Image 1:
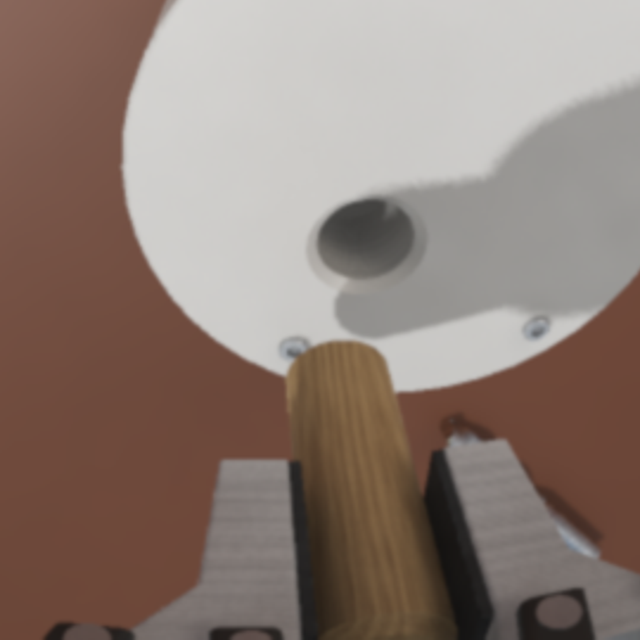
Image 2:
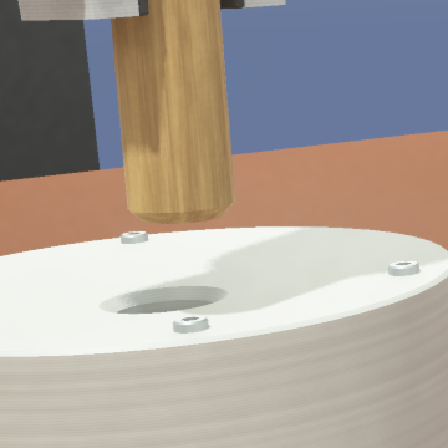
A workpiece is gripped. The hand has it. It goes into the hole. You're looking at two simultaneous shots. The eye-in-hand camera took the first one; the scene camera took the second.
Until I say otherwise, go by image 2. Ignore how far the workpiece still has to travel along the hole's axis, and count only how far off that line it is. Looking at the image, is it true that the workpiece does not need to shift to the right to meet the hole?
Yes

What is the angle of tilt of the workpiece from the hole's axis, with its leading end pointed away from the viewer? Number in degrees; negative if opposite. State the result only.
-0.7

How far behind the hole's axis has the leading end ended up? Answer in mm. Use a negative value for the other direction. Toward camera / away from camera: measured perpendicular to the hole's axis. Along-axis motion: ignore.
-15.7

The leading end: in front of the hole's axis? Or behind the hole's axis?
in front
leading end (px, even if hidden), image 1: (336, 369)
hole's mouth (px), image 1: (367, 246)
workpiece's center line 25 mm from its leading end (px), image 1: (354, 476)
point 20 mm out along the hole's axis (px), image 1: (383, 312)
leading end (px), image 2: (182, 217)
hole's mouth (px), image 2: (163, 299)
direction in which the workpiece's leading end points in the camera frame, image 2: [0.05, 0.98, 0.19]
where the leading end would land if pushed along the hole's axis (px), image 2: (192, 316)
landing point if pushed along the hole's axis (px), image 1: (328, 315)

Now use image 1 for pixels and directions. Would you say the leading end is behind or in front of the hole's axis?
behind
